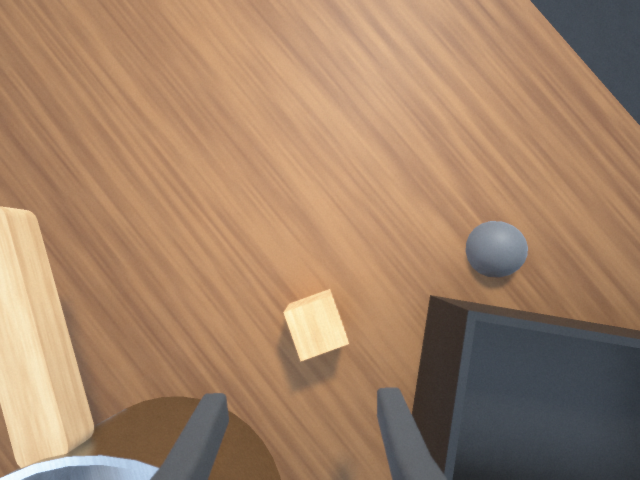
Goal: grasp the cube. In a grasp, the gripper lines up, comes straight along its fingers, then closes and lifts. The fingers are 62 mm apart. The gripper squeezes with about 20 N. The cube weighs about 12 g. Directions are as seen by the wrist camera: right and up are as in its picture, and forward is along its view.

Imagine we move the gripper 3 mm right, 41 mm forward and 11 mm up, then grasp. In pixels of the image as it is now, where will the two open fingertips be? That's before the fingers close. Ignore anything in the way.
(255, 347) and (368, 343)

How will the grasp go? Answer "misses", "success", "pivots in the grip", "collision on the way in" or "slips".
success
